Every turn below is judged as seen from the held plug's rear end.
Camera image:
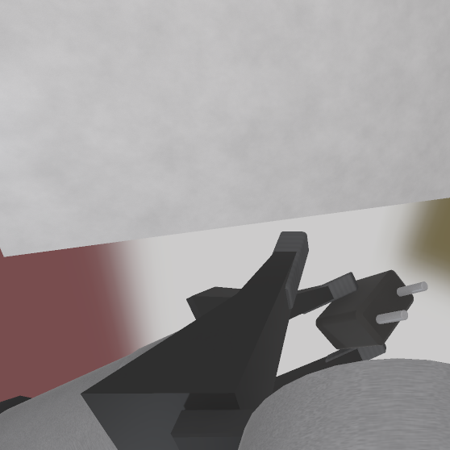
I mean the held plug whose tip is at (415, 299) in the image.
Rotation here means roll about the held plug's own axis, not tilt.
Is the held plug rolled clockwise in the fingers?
yes
